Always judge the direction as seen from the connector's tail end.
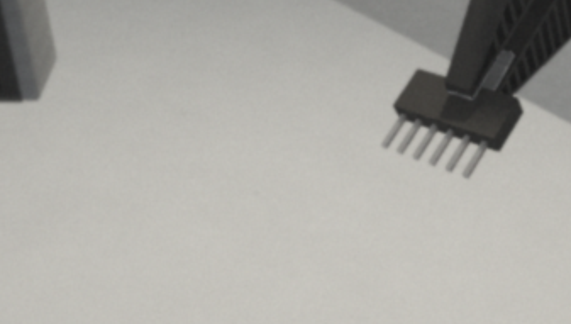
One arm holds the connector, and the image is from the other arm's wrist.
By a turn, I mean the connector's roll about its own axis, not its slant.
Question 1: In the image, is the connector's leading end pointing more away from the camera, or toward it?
toward
